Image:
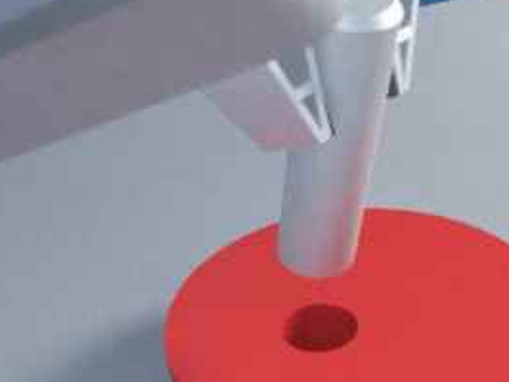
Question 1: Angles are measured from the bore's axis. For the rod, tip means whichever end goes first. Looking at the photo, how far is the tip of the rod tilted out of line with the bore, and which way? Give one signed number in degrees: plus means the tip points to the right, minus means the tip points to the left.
-9°
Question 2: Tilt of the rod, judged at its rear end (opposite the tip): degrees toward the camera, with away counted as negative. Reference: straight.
9°
